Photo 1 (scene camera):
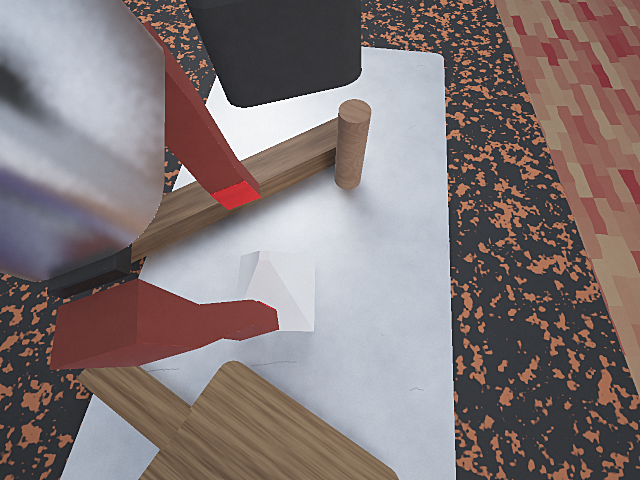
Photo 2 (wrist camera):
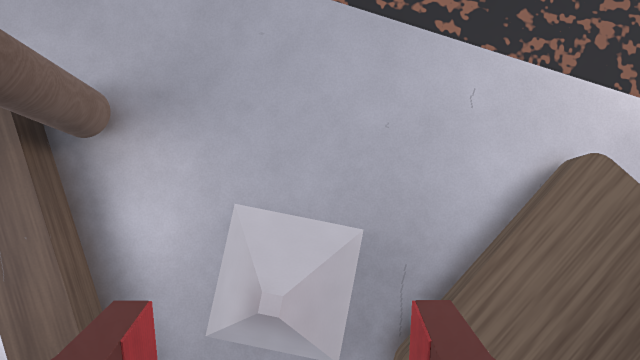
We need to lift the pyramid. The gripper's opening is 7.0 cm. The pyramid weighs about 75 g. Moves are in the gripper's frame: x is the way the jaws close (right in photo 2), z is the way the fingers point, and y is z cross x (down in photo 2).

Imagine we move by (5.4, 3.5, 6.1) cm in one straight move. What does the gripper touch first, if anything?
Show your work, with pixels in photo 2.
Path of the gripper's tip: (282, 337) to (424, 329)
Height above the table: 7.7 cm to 0.8 cm
After 3.4 cm, a finger hits the pyramid at (245, 318).
Answer: The pyramid
